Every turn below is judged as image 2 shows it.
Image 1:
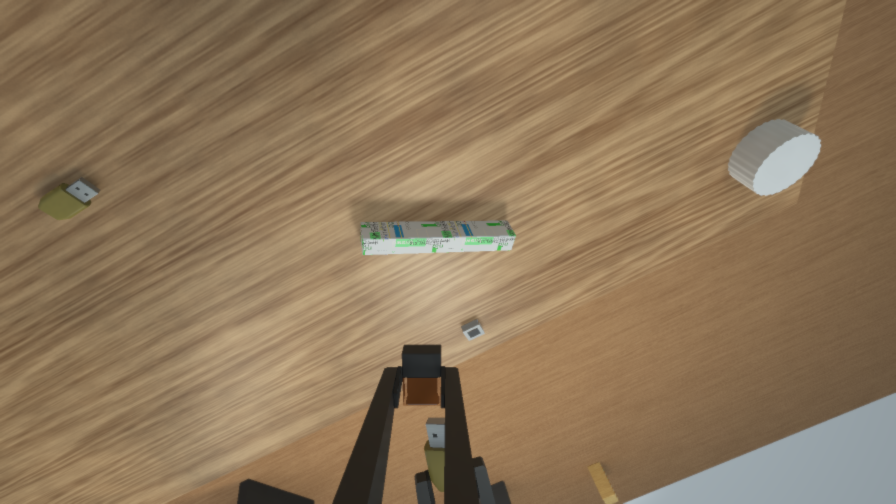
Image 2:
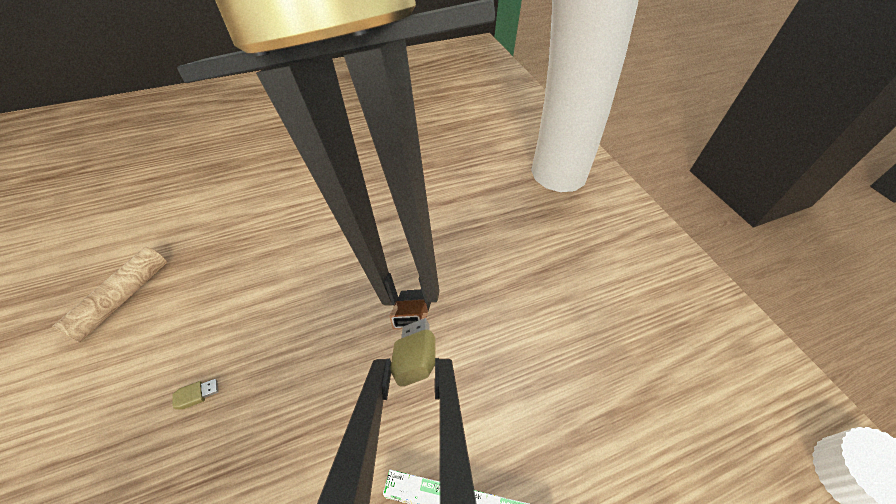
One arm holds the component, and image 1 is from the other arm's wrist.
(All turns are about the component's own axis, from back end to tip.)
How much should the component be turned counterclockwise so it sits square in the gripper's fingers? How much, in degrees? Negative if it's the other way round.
-24
